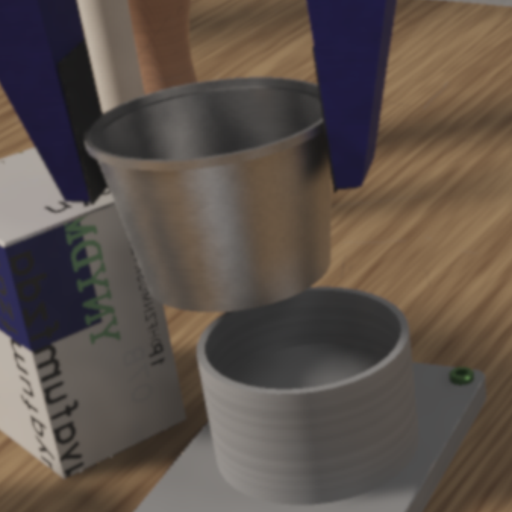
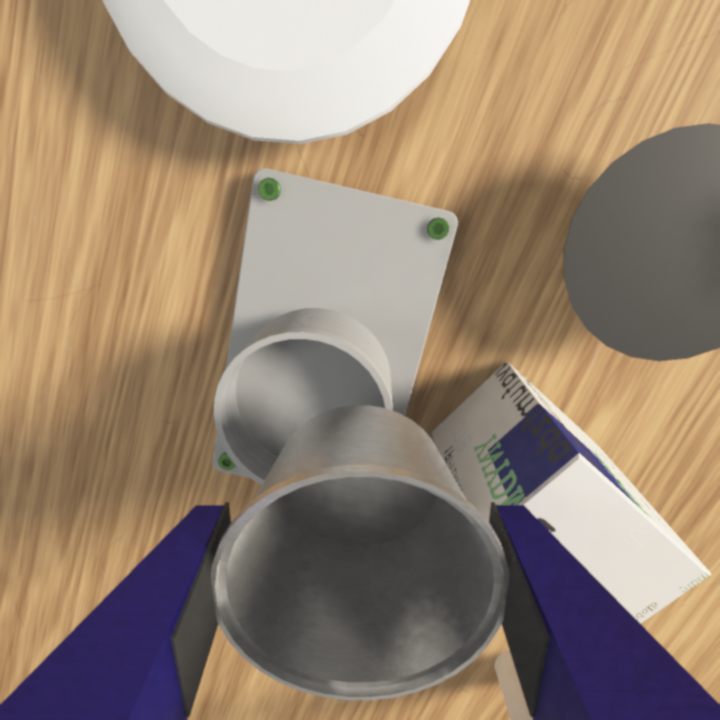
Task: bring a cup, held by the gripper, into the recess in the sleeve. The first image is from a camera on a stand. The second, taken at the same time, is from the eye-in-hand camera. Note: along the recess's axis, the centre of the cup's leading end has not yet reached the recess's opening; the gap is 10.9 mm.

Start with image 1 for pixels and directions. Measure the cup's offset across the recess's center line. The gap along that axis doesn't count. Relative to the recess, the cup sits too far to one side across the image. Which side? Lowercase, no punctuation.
left
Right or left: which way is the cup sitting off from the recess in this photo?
left
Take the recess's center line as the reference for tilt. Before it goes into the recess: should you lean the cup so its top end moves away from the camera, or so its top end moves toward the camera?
toward
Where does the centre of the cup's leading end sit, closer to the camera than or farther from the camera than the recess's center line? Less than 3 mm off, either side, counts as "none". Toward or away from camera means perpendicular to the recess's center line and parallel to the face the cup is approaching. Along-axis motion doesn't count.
Farther
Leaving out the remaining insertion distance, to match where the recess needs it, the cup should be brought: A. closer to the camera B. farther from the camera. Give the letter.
A
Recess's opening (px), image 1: (303, 337)
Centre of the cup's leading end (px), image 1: (240, 271)
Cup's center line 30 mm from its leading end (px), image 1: (217, 150)
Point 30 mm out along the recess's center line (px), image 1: (286, 219)
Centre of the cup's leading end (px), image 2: (360, 479)
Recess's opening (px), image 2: (303, 419)
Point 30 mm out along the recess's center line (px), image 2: (282, 477)
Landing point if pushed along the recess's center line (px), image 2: (361, 458)
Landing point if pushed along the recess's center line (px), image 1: (246, 312)
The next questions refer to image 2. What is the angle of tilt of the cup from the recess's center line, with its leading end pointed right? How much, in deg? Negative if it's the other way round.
-3
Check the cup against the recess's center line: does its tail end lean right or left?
Right
